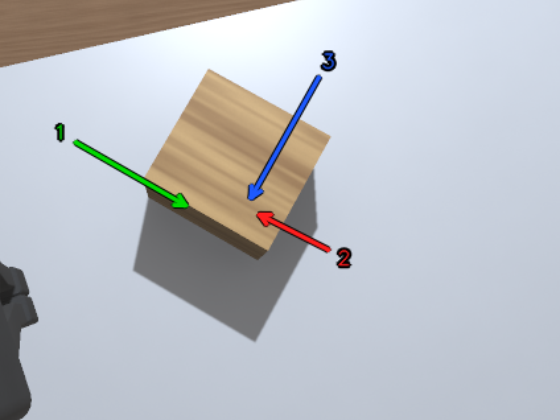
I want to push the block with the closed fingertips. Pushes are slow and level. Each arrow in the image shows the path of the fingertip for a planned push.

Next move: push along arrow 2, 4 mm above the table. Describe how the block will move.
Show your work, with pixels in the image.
The push goes from (328, 249) to (259, 214).
In the image, it goes mostly left.
The center of mass is at (234, 168). Projected to the push's height, it's at (231, 176).
The push's line passes below the center of mass.
Pushing left, below the center of mass, turns it clockwise.
Answer: It slides, and turns clockwise by about 15° (seen from above).
